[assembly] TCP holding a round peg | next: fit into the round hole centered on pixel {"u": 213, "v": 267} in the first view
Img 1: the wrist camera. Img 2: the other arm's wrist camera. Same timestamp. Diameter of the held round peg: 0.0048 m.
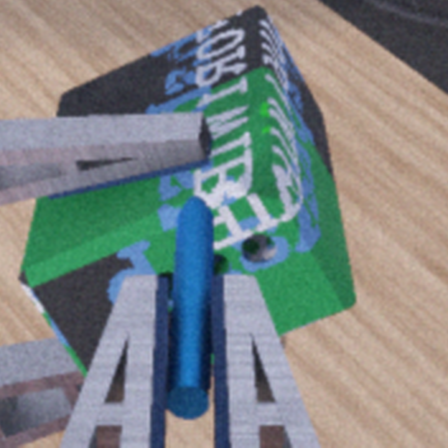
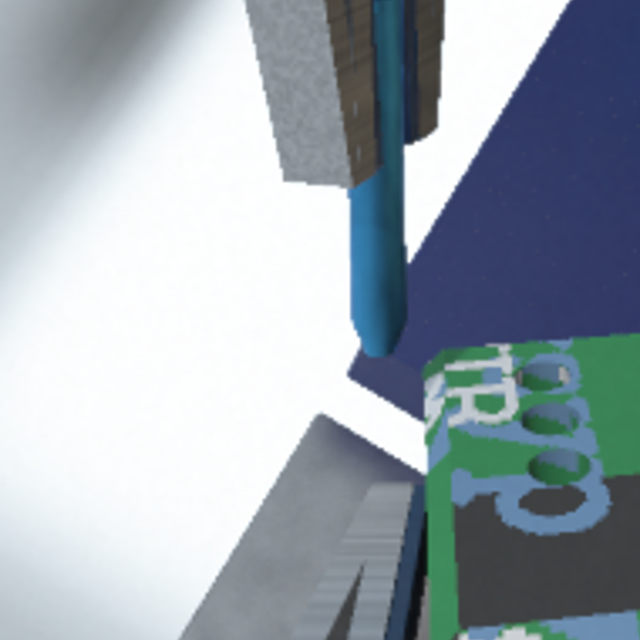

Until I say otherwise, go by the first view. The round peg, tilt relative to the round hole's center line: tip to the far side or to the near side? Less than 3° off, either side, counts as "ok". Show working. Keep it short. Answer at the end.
Tip at (196, 204)
30 mm back along its center line: (188, 392)
If it were straight, that would be at (193, 385)
The difference has a component of 7.6 px to the far side
At about 7.42 px/mm, that's 7.6 / 7.42 = 1.0 mm
Its tail end leans asin(1.0 / 30) = 2° that way, so its tip points to the near side
Answer: ok
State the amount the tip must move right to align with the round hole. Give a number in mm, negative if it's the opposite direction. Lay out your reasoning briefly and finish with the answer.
Tip at (196, 204), round hole at (213, 267)
Gap along the axis ≈ 5.1 mm
Pushed straight in, it lands at (196, 180)
Its miss has a component of 16.6 px left
Scale that way ≈ 7.23 px/mm
Offset = 16.6 / 7.23 = 2.3 mm
Answer: 2.3
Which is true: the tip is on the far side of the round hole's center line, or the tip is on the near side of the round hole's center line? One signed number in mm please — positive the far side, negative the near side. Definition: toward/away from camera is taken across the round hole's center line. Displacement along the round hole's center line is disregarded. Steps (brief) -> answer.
The first view: tip at (196, 204), round hole at (213, 267)
The second view: tip at (380, 349), round hole at (550, 418)
Let g be the gap along the axis, d the offset away from the first view's camera, and s the offset to the right in the first view
s ≈ -2.3 mm
In the first view it looks -7.8 mm out along the axis: 0.65 g + 0.76 d + 0.01 s = -7.8
In the second view it looks 6.1 mm out along the axis: 0.87 g - 0.19 d + 0.46 s = 6.1
Solving: g = 5.0 mm, d = -14.6 mm
Answer: -14.6
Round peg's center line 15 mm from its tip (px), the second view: (376, 183)
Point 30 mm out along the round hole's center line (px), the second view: (541, 72)
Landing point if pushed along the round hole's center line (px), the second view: (382, 405)
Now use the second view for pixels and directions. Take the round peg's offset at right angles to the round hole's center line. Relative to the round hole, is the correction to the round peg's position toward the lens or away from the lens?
Toward the lens
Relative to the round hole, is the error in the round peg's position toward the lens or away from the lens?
Away from the lens
